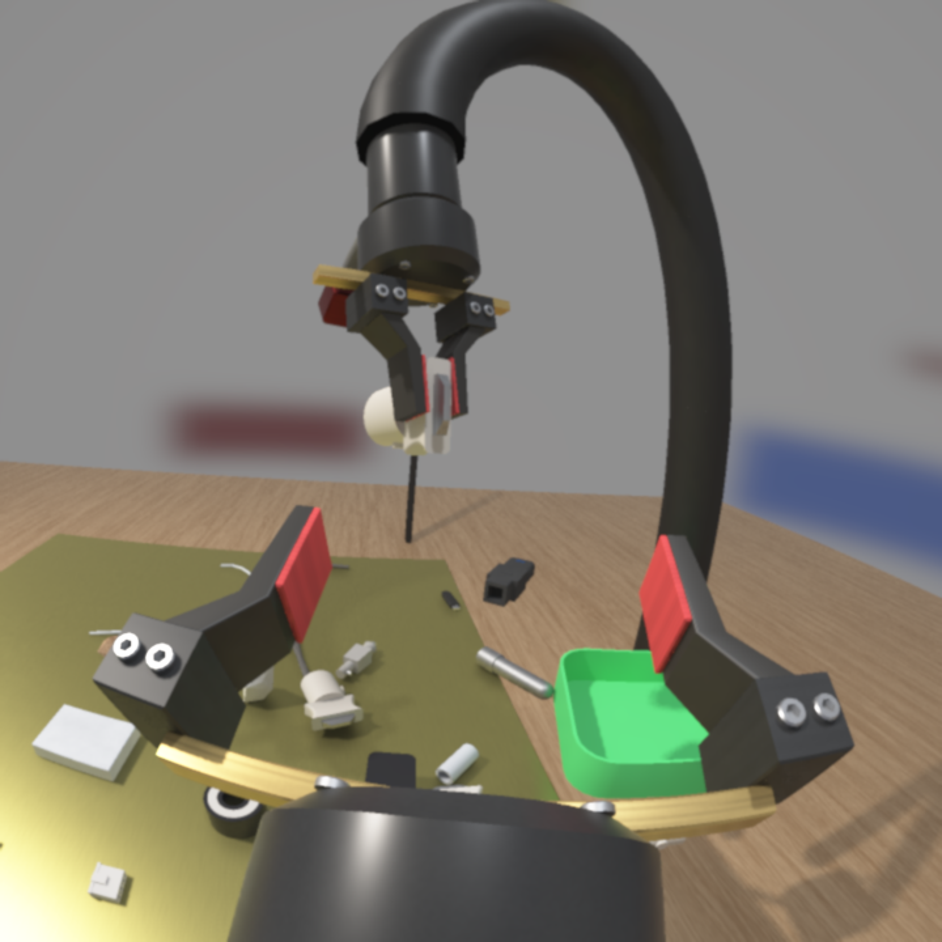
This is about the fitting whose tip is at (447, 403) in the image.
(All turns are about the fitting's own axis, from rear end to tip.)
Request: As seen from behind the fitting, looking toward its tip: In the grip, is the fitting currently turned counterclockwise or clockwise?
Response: counterclockwise
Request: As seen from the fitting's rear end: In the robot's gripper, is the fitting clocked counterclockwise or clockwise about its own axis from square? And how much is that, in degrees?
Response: counterclockwise, 4 degrees
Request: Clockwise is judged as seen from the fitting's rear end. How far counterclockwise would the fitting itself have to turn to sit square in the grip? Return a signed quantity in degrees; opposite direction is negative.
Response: -4
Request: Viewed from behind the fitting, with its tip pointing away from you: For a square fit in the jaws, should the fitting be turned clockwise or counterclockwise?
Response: clockwise
